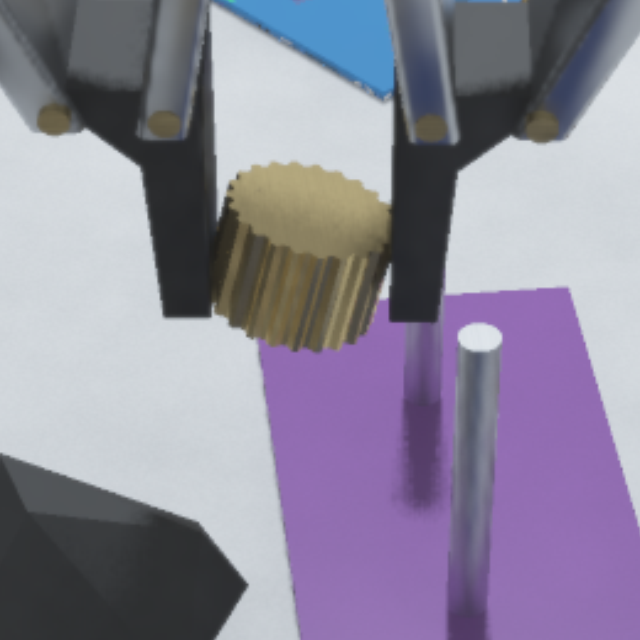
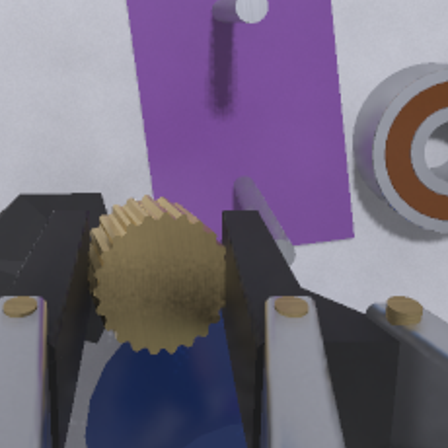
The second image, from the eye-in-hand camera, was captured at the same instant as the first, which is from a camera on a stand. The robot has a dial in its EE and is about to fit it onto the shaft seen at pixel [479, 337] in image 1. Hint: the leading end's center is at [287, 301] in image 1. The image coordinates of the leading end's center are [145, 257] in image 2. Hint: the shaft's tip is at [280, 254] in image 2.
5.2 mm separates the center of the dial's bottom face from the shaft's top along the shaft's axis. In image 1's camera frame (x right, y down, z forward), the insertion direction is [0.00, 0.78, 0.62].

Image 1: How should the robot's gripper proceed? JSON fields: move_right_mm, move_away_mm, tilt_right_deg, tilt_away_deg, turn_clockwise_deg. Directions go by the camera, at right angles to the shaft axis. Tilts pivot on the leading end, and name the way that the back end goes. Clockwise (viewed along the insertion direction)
{"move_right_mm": 28.9, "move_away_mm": -1.2, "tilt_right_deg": -13, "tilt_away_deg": -5, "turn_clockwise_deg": 0}
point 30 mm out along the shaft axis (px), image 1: [487, 174]
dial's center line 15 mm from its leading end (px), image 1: [310, 218]
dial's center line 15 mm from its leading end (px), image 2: [162, 281]
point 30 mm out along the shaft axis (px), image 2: [315, 321]
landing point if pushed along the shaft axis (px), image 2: [145, 248]
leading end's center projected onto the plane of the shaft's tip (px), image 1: [288, 328]
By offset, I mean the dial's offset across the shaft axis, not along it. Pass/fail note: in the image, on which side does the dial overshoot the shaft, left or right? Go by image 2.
Left
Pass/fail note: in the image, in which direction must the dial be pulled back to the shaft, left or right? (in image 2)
Right
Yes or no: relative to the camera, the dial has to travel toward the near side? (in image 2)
No
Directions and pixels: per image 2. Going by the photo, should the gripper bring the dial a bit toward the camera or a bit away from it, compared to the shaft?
A bit away from the camera, 8.3 mm.
